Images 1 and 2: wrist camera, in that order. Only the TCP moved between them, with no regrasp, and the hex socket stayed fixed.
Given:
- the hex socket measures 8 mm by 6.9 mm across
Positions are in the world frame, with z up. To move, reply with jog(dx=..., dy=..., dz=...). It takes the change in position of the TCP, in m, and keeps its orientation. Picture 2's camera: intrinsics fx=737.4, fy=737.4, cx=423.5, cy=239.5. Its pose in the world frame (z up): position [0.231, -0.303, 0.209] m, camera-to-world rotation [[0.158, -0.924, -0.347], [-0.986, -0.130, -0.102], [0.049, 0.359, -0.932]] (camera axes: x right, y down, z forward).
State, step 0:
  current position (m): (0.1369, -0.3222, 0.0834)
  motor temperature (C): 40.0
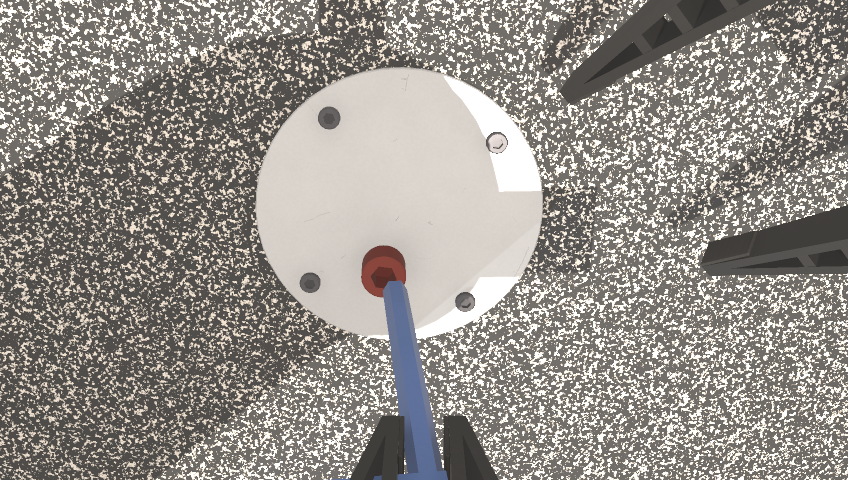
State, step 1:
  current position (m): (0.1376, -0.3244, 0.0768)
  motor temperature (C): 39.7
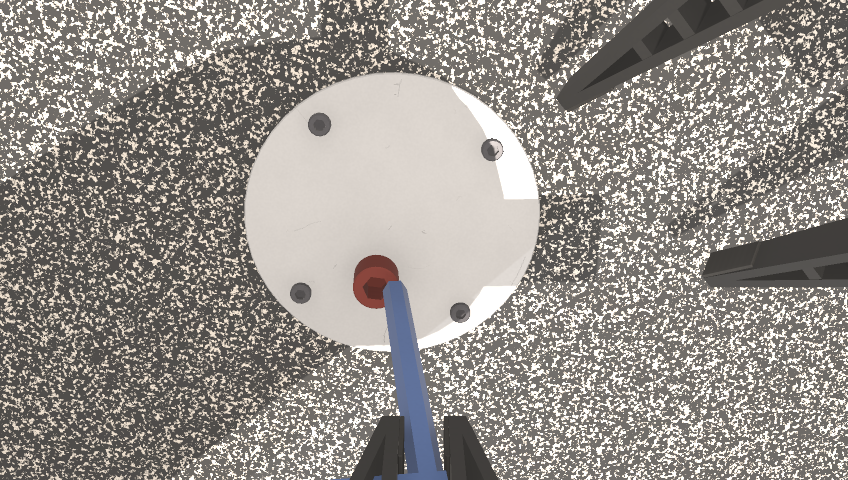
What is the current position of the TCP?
(0.1376, -0.3244, 0.0768)
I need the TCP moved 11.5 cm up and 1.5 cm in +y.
jog(dx=0.0000, dy=0.0150, dz=0.1150)
